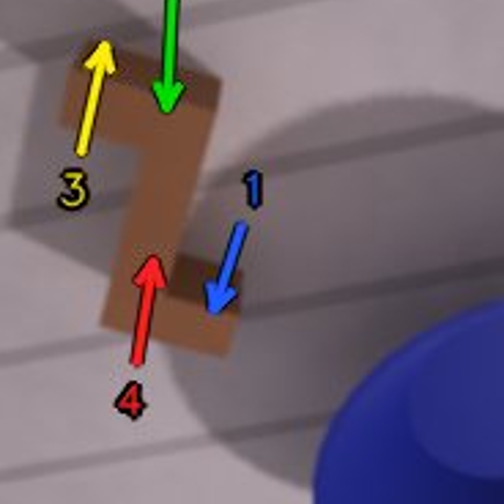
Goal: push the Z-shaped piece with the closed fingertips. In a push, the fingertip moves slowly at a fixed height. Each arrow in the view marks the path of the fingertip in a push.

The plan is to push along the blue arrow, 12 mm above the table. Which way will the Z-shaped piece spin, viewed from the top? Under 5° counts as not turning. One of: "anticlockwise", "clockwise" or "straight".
clockwise
